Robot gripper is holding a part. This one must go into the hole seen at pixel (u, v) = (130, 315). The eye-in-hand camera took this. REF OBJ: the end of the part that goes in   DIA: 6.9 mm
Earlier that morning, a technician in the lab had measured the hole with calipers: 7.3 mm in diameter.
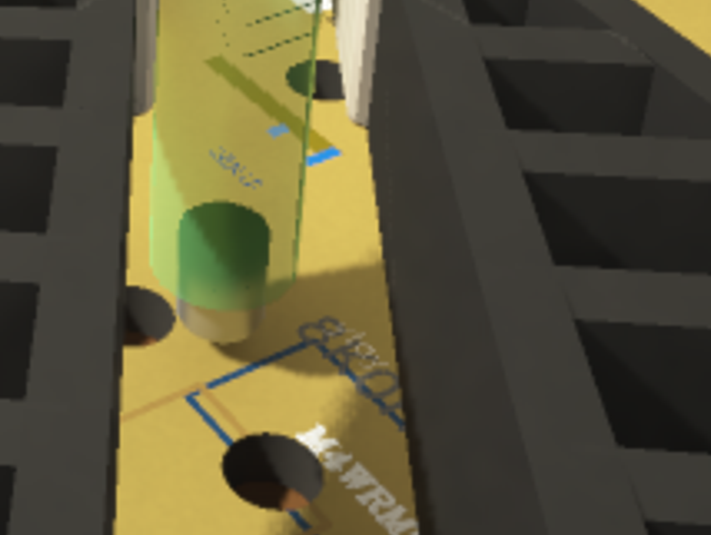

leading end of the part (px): (219, 316)
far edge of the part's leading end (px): (219, 290)
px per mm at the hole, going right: 12.5
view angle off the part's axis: 48 deg
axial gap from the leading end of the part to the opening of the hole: 3 mm
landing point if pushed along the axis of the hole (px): (217, 341)
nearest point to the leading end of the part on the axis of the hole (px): (130, 290)
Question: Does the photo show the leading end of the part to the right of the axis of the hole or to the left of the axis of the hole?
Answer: right
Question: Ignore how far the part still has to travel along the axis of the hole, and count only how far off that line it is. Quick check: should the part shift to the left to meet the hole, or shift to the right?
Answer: It should shift to the left.
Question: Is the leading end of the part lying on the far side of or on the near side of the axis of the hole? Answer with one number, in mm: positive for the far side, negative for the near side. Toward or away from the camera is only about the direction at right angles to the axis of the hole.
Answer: -2
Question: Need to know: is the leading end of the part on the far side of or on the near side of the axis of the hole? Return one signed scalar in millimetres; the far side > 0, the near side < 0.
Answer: -2
